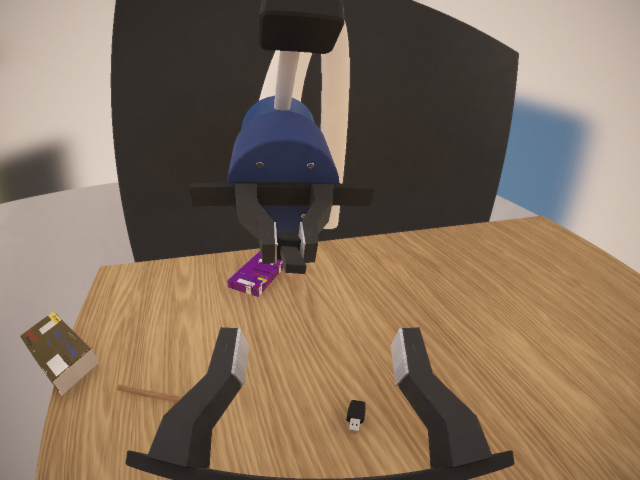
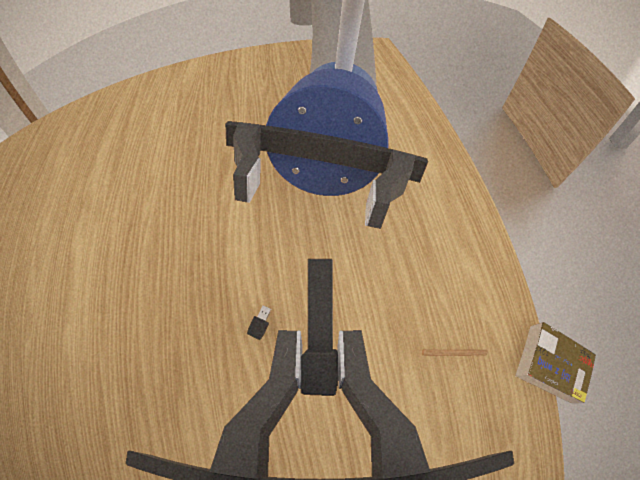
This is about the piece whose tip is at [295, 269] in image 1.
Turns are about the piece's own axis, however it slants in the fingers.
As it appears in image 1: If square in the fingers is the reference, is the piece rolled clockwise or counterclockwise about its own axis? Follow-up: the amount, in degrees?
Clockwise, 7°
